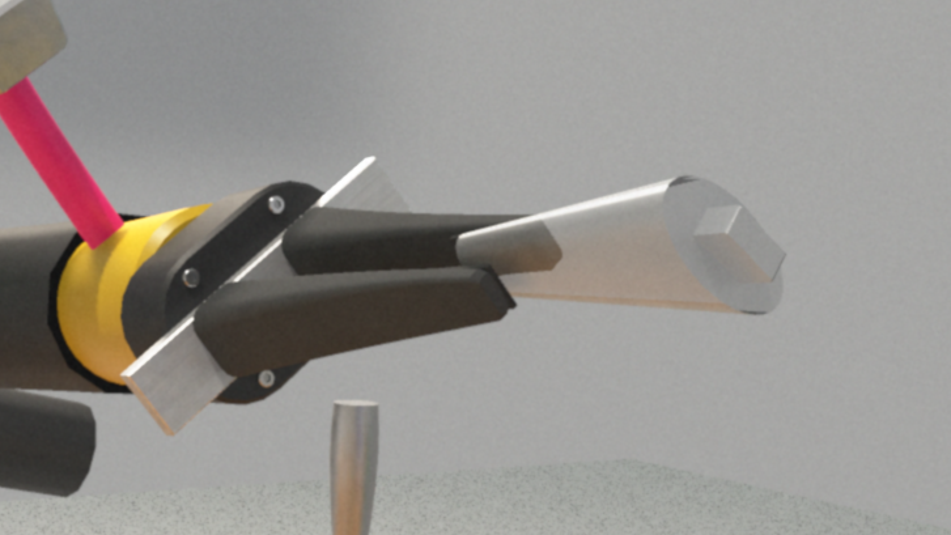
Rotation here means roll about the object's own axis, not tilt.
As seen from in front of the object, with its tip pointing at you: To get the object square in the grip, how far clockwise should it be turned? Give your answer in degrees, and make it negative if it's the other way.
+15
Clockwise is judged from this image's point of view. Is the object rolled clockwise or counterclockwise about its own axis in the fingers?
counterclockwise
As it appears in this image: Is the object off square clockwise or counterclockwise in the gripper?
counterclockwise
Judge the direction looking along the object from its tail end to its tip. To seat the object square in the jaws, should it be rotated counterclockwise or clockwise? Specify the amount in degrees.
counterclockwise, 15°
